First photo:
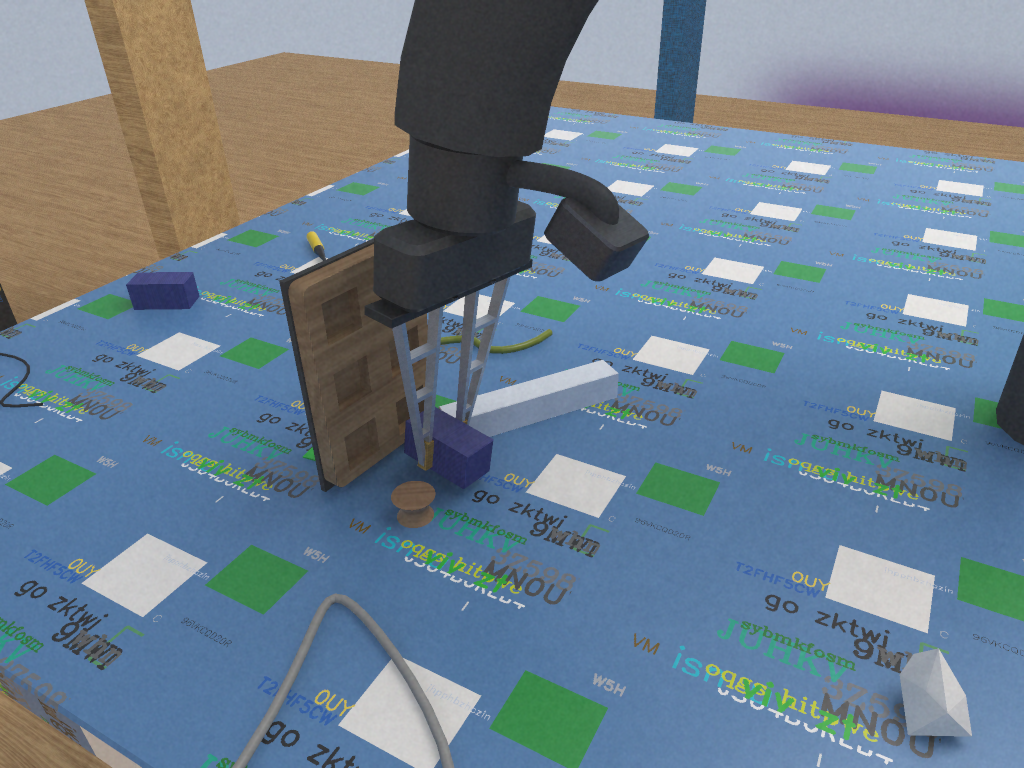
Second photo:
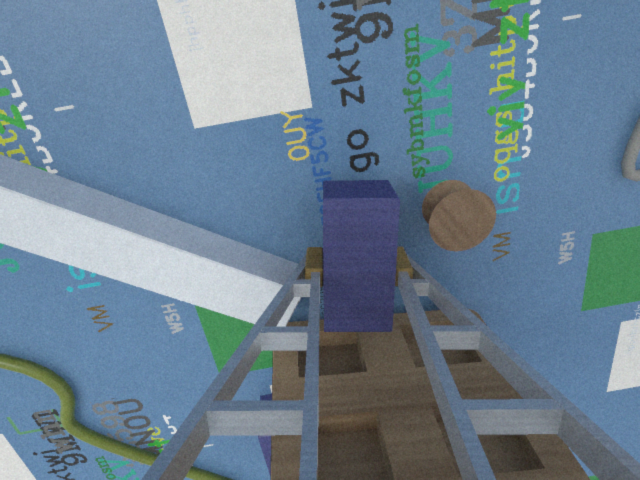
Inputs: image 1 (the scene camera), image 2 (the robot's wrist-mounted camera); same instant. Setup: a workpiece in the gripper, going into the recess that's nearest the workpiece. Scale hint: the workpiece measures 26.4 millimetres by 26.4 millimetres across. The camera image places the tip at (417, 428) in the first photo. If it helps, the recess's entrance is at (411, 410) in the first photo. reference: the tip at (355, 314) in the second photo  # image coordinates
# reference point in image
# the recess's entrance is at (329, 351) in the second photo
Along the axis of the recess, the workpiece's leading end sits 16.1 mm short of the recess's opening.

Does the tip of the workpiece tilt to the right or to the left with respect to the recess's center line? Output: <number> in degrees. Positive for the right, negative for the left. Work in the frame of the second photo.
-1
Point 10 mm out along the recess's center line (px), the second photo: (329, 332)
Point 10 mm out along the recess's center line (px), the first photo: (422, 414)
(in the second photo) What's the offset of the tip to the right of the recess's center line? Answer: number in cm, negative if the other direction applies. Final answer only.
1.11
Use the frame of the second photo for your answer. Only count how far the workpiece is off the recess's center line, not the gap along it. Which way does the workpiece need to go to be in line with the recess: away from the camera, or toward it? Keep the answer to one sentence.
It needs to go toward the camera.
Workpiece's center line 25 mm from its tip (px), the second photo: (356, 259)
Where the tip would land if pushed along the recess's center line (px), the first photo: (400, 420)
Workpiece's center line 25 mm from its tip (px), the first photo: (445, 444)
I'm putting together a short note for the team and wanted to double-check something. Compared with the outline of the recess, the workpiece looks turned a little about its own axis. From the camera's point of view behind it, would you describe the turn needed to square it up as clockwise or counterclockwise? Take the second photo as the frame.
Counterclockwise
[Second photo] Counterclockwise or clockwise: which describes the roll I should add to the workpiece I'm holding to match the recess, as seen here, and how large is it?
Counterclockwise, 5°.
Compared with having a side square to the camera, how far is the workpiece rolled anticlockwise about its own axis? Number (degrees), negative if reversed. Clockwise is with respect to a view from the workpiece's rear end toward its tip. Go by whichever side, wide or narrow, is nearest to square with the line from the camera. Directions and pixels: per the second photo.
5
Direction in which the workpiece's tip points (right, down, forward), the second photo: [0.01, 0.93, 0.37]
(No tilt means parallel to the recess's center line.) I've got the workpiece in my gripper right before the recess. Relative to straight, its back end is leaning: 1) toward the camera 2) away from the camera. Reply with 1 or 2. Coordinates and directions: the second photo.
2
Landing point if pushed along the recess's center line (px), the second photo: (355, 345)
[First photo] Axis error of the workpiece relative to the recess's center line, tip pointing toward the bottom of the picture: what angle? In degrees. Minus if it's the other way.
-5
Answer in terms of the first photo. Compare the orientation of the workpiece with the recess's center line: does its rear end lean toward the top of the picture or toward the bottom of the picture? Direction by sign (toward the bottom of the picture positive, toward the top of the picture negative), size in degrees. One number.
5
